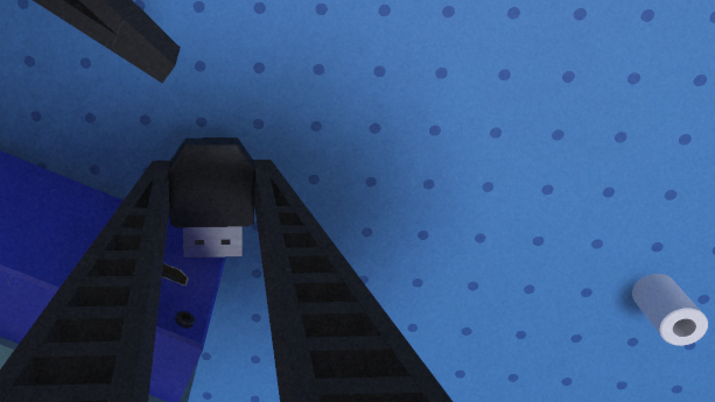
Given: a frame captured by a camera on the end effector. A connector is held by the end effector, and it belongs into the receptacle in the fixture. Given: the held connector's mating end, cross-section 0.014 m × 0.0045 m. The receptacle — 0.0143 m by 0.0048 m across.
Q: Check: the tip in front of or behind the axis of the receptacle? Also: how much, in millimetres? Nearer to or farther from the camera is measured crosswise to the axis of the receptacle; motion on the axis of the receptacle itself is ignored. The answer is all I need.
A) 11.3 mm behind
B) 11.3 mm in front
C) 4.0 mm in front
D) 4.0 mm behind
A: A
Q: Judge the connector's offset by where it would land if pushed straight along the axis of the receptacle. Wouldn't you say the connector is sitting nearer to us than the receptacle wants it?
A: No
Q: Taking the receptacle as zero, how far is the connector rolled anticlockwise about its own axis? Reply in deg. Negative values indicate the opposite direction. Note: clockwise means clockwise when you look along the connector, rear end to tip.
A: +9
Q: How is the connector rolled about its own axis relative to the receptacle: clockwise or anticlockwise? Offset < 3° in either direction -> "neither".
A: anticlockwise
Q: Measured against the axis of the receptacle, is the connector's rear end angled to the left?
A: yes
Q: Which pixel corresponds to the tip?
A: (212, 252)
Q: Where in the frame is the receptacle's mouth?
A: (157, 268)
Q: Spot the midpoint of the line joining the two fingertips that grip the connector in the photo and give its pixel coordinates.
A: (212, 177)
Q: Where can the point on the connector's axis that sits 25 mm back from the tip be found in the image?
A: (211, 158)
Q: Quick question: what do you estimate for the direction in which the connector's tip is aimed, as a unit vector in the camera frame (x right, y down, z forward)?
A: [-0.01, 0.93, 0.38]
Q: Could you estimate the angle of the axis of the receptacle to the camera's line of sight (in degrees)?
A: 56°
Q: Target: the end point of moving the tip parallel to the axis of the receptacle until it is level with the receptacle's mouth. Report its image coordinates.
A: (209, 261)
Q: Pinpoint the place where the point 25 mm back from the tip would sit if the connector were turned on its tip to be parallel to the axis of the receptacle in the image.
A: (250, 166)
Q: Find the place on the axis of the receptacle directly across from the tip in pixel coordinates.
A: (161, 259)
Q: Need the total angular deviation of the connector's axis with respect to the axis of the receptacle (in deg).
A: 21°
